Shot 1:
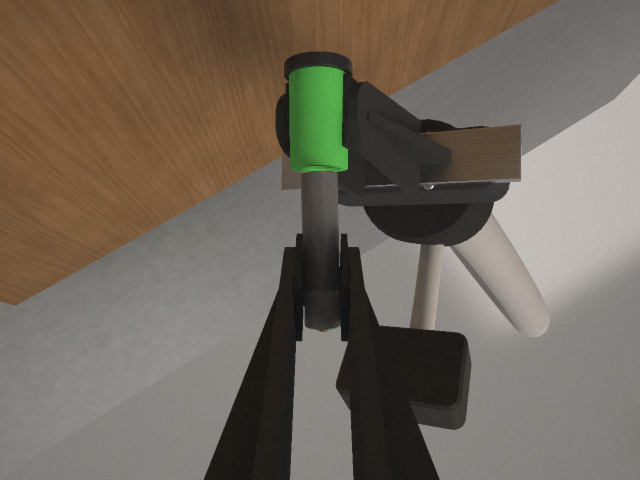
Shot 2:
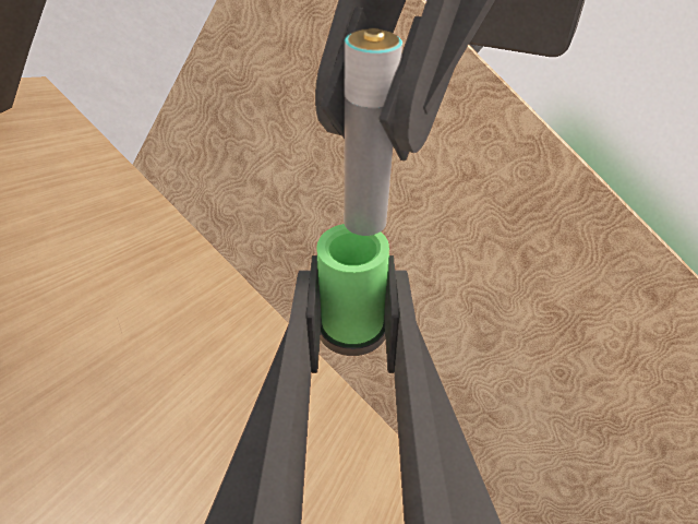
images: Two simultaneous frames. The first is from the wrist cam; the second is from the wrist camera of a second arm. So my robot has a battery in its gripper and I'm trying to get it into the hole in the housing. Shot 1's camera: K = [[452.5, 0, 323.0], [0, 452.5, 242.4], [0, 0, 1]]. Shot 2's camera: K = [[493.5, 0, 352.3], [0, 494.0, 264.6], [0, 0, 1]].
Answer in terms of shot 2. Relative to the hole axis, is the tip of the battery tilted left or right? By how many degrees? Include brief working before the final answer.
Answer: Tip at (365, 222)
30 mm back along its center line: (370, 109)
If it were straight, that would be at (368, 109)
The difference has a component of 2.4 px right
At about 4.91 px/mm, that's 2.4 / 4.91 = 0.5 mm
Its rear end leans asin(0.5 / 30) = 1° that way, so its tip points left
Answer: left, 1°
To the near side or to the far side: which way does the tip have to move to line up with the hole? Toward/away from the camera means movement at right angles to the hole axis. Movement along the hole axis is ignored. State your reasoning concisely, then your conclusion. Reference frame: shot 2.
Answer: Shot 2: tip at (365, 222), hole at (353, 246)
Shot 1: tip at (318, 172), hole at (319, 169)
Let g be the gap along the axis, d the offset away from shot 2's camera, and s the offset to the right in shot 2
s ≈ 2.8 mm
In shot 2 it looks 5.8 mm out along the axis: 0.74 g + 0.68 d - 0.01 s = 5.8
In shot 1 it looks 1.1 mm out along the axis: 0.99 g - 0.12 d - 0.05 s = 1.1
Solving: g = 2.0 mm, d = 6.4 mm
Answer: near side
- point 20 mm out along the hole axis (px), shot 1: (319, 235)
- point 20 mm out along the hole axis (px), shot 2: (353, 176)
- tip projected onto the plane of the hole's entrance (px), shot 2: (364, 229)
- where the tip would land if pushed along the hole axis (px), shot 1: (318, 165)
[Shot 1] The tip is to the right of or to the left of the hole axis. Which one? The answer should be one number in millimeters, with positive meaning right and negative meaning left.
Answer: -0.1
